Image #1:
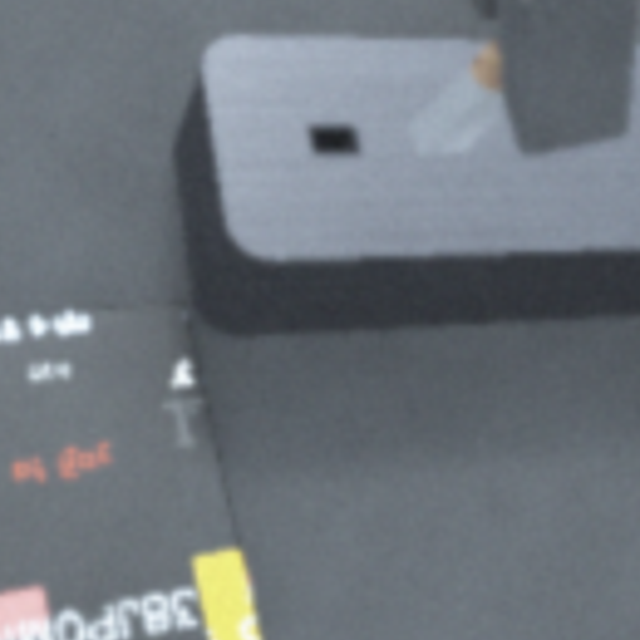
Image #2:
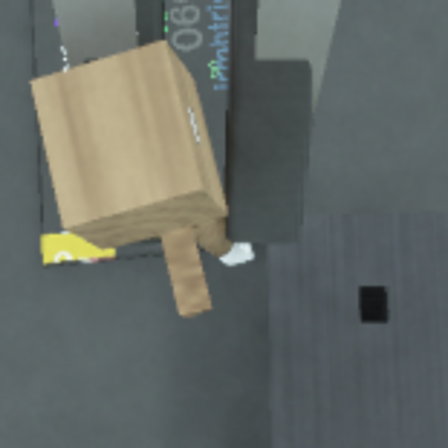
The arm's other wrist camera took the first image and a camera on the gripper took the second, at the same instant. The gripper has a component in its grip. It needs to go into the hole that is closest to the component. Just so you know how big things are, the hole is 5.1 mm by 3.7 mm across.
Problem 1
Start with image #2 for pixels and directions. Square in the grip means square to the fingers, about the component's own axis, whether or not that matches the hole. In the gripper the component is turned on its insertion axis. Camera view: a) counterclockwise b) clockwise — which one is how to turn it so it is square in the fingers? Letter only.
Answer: b
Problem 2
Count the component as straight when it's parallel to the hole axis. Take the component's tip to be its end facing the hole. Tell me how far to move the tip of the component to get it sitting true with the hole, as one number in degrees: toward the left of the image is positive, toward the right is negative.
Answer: 7°
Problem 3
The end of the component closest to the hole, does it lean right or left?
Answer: It leans right.
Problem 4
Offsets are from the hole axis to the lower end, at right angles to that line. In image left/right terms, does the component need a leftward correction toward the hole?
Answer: No
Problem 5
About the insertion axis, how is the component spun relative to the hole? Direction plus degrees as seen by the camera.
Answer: CCW 13°
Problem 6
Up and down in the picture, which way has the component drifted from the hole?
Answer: Up
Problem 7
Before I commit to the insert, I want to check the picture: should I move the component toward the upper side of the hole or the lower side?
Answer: Move it toward the lower side in the picture.
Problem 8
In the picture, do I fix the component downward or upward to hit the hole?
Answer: Fix it downward in the picture.
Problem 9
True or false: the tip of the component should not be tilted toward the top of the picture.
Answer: True
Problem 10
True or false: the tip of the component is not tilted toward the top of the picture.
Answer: False
